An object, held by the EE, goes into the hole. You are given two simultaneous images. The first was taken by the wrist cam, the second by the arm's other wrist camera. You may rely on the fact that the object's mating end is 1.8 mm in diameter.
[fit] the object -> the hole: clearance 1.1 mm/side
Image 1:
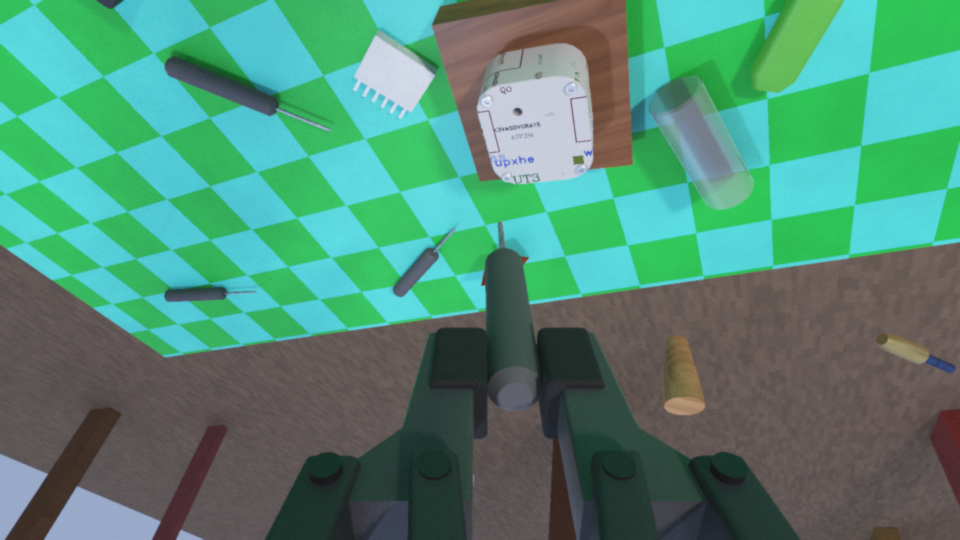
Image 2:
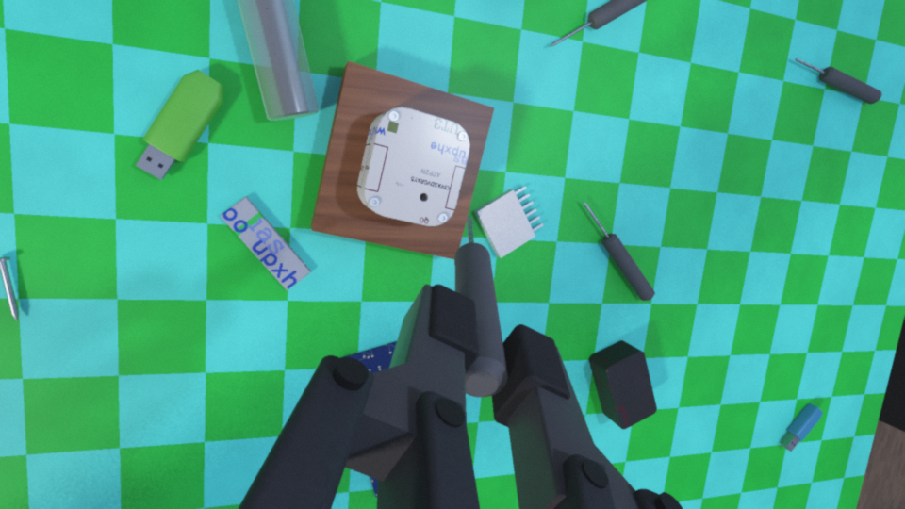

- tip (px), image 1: [499, 221]
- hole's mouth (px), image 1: [517, 112]
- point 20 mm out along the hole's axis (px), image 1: [512, 141]
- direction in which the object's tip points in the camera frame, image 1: [0.00, -0.45, 0.89]
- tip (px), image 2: [469, 215]
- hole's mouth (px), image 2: [424, 197]
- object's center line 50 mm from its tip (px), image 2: [474, 291]
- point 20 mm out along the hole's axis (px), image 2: [435, 200]
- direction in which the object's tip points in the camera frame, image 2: [0.00, -0.45, 0.89]
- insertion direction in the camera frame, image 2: [-0.30, -0.19, 0.94]
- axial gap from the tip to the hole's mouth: 65.2 mm
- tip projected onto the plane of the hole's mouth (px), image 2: [422, 200]
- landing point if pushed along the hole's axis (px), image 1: [517, 109]

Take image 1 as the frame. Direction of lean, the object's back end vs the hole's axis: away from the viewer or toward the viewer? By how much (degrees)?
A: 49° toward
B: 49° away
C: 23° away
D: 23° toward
D

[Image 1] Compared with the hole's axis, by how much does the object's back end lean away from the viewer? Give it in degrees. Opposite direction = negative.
-23

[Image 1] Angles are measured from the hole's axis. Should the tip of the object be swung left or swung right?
It should be swung right.

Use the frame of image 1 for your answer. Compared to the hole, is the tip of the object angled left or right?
Left.

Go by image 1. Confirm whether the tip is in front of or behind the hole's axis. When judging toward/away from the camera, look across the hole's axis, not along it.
in front

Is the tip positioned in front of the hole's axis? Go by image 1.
yes

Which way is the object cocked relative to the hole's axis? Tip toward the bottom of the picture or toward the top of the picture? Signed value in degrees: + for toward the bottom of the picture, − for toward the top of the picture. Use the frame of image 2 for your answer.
-21

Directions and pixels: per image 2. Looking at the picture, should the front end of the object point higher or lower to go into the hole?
lower
